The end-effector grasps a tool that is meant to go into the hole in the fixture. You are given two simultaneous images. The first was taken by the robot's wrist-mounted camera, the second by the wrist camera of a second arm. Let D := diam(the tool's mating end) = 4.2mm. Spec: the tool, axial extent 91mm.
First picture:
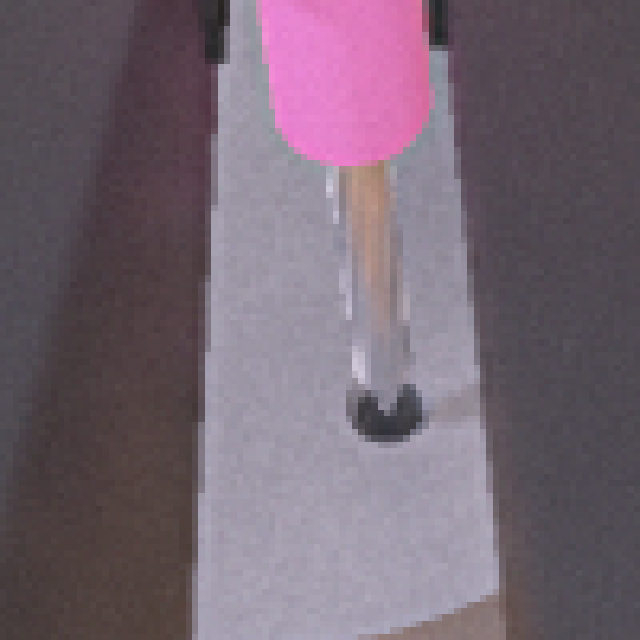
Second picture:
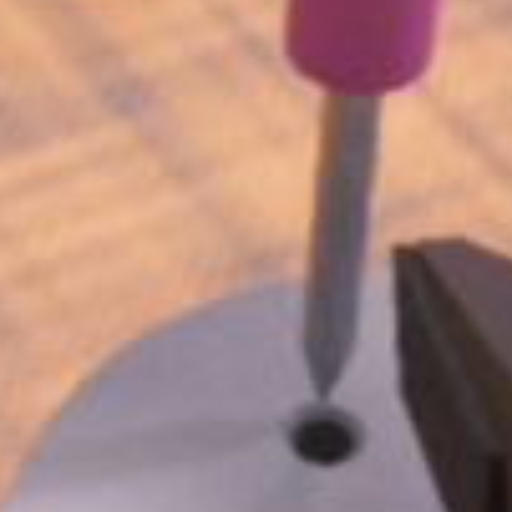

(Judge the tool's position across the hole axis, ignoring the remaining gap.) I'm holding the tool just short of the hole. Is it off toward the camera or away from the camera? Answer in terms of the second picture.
It's off away from the camera.

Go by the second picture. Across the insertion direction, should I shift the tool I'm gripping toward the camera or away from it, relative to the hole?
I should shift it toward the camera.

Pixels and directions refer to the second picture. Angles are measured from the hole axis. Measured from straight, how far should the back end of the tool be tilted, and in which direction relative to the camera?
2.4°, away from the camera
